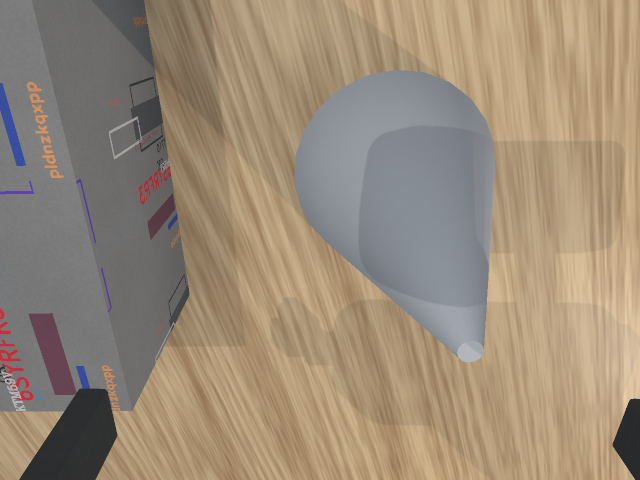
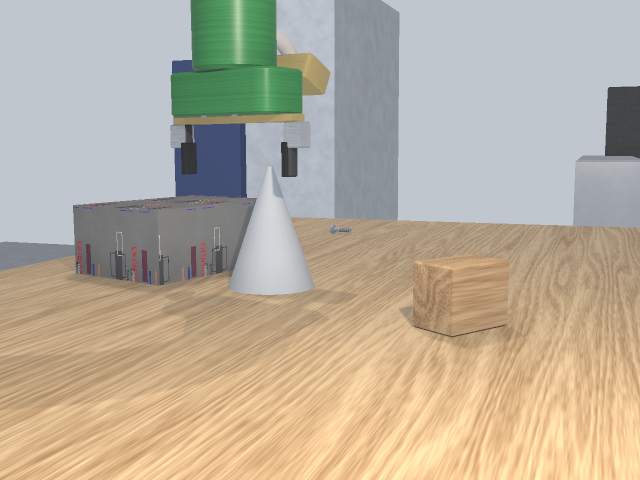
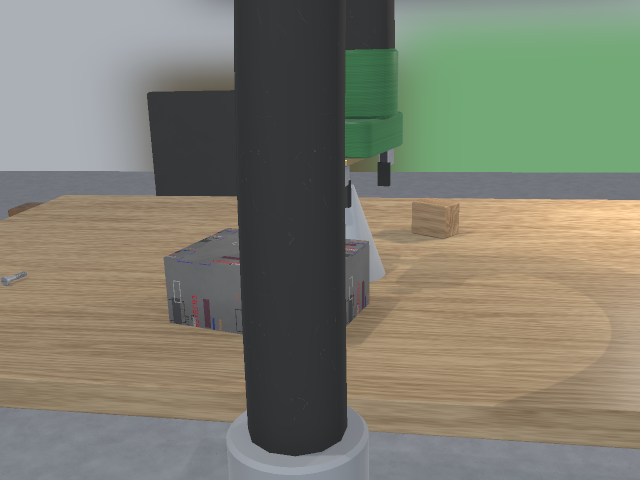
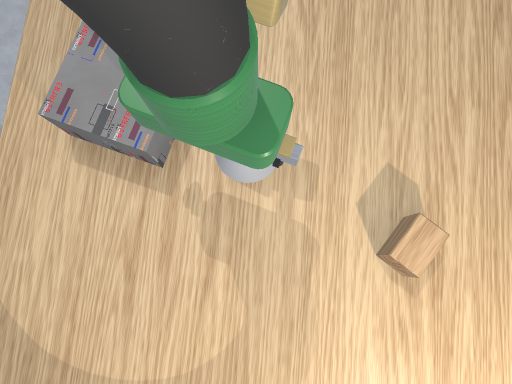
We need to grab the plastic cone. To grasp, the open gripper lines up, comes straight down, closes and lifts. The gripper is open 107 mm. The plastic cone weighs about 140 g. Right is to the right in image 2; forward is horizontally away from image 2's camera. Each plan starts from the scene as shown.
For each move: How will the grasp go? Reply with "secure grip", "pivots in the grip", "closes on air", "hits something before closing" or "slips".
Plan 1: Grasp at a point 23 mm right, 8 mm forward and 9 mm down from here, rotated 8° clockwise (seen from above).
secure grip
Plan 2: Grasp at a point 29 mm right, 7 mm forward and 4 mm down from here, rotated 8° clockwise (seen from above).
secure grip
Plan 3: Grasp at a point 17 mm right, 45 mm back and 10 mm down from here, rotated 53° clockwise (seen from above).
hits something before closing
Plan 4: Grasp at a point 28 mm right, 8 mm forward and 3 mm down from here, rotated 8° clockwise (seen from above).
secure grip
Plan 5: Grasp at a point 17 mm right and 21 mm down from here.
slips
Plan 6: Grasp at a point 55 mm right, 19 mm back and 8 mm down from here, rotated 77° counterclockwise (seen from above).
closes on air
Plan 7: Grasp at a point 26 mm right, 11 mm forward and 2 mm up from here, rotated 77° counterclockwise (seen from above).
secure grip
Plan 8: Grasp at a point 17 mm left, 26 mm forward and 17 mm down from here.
hits something before closing
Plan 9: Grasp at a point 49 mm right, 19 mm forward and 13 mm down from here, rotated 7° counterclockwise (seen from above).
closes on air
